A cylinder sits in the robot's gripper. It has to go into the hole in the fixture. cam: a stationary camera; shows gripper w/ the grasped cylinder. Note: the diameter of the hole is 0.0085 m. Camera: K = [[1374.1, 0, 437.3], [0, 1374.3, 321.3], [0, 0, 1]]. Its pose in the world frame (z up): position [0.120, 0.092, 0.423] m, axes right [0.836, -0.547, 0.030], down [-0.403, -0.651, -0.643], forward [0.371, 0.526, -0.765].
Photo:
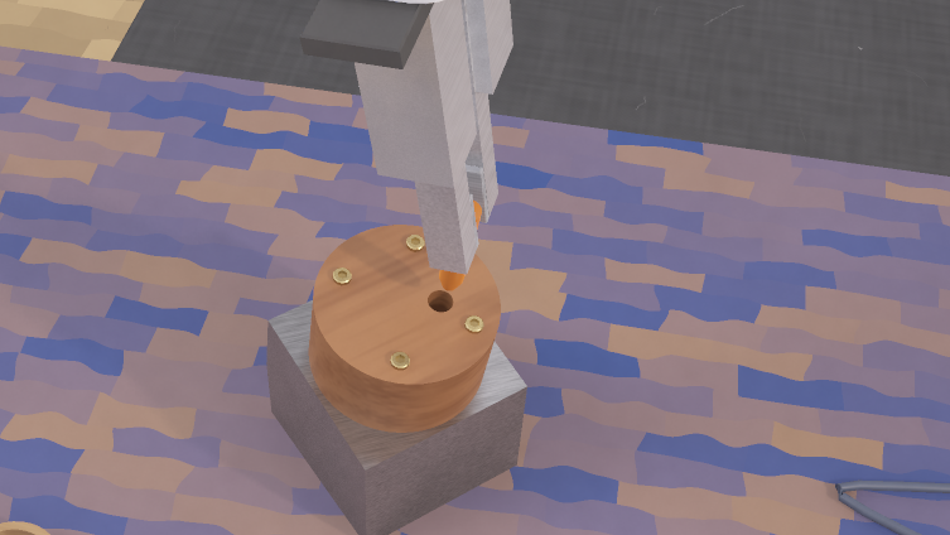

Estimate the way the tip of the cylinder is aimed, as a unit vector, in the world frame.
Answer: [-0.01, 0.18, -0.98]
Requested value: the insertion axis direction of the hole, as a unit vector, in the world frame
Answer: [0.00, 0.17, -0.99]
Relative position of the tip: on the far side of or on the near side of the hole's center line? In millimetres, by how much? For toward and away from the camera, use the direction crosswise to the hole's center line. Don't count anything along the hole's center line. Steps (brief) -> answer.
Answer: Tip at (449,285), hole at (440,301)
Gap along the axis ≈ 9.2 mm
Pushed straight in, it lands at (445,300)
Its miss has a component of 1.9 px to the far side
Scale that way ≈ 2.57 px/mm
Offset = 1.9 / 2.57 = 0.7 mm
So: far side, 0.7 mm
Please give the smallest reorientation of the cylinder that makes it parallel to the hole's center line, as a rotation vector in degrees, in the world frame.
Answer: [0, 0, 0]
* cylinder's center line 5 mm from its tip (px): (451,276)
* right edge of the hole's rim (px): (453,304)
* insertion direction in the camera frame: [-0.12, 0.52, 0.84]
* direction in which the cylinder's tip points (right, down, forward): [-0.13, 0.52, 0.84]
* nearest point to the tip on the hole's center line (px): (444,285)
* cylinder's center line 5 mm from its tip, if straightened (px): (451,276)
